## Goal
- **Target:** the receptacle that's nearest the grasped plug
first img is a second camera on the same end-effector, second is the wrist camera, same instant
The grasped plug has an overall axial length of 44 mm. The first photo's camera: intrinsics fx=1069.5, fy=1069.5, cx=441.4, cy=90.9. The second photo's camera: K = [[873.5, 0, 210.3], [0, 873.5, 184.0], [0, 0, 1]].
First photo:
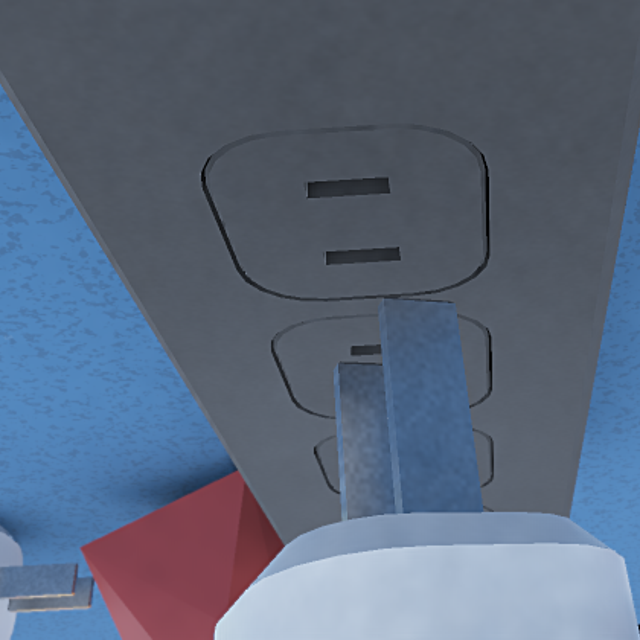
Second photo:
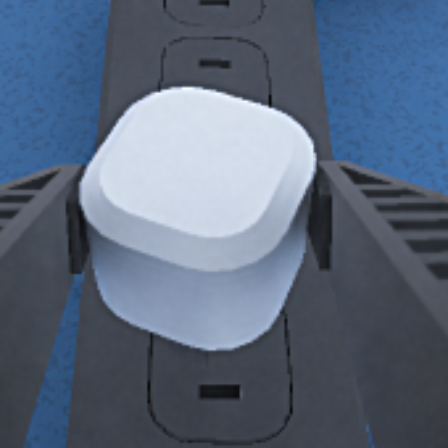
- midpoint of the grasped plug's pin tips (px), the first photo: (391, 334)
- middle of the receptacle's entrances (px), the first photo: (354, 223)
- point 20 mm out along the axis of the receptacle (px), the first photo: (354, 434)
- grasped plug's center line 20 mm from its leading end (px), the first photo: (414, 579)
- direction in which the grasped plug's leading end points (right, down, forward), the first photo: [-0.12, -0.79, 0.60]
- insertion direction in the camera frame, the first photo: [-0.05, -0.80, 0.60]
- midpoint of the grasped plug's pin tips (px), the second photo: (205, 328)
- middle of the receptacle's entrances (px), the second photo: (219, 358)
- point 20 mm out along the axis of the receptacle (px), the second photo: (227, 299)
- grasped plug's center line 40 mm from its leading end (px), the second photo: (199, 176)
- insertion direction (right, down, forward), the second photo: [-0.06, 0.63, 0.77]
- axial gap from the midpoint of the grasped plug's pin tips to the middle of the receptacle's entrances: 11.6 mm
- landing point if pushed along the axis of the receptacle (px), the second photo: (201, 361)
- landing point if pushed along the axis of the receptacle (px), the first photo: (389, 218)

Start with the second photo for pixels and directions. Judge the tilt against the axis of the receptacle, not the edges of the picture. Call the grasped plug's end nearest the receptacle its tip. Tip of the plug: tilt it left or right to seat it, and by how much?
Left by 4°

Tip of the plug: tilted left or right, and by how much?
Right by 4°

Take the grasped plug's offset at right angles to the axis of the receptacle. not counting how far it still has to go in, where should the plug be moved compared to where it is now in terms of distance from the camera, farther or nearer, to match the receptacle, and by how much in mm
farther, 0.9 mm

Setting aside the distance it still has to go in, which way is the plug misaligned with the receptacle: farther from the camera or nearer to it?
Nearer

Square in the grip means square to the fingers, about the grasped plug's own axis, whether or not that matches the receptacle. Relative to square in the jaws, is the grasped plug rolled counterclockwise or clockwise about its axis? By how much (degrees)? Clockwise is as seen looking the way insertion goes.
clockwise, 24 degrees

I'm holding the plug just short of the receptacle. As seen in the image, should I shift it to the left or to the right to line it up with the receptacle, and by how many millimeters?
To the right, 3.2 mm

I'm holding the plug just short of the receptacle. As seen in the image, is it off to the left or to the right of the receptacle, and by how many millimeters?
To the left, 3.2 mm

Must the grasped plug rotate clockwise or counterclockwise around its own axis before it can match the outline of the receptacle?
counterclockwise

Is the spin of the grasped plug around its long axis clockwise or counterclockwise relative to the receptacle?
clockwise
